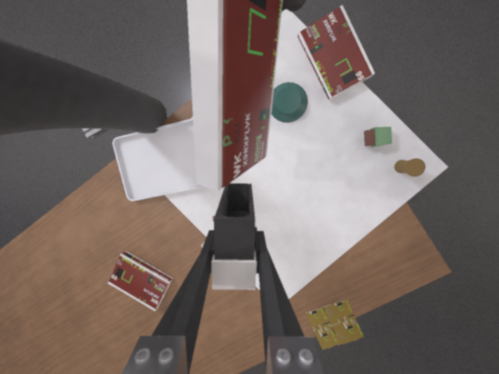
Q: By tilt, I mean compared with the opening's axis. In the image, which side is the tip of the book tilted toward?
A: Left
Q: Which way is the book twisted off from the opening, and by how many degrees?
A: Clockwise, 27°
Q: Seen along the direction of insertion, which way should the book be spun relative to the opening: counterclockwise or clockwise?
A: It should be spun counterclockwise.
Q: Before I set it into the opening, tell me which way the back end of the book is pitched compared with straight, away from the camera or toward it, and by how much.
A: Toward the camera by 12°
